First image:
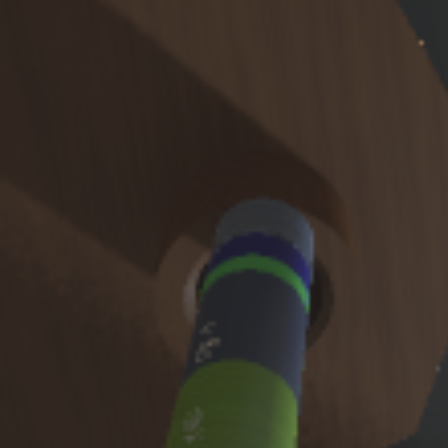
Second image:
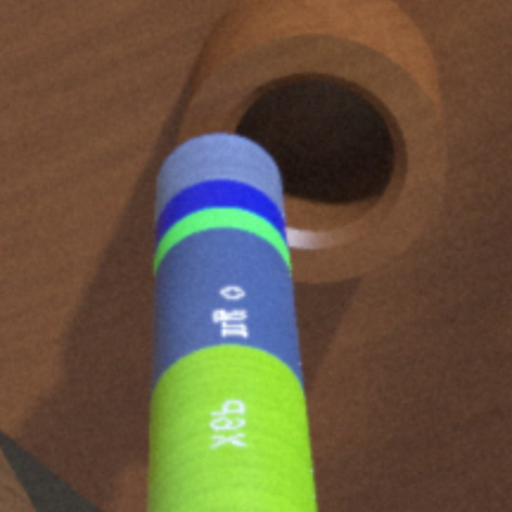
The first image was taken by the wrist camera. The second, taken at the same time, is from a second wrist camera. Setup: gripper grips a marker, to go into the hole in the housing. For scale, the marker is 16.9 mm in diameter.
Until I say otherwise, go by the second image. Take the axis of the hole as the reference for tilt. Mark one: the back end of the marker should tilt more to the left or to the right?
left
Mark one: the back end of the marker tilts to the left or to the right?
right
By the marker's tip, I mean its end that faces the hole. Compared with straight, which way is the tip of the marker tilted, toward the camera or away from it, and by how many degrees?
Toward the camera, 4°
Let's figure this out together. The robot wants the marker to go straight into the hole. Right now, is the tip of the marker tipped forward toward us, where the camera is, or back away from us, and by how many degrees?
Forward toward us, 4 degrees.
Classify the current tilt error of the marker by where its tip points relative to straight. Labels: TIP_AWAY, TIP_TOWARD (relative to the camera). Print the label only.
TIP_TOWARD
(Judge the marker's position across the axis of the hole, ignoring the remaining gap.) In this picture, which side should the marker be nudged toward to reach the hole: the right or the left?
It should be nudged toward the right.
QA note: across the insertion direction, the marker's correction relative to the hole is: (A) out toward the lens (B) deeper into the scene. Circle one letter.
A
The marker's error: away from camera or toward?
Away from the camera.
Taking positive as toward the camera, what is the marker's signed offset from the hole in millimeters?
-4.0 mm
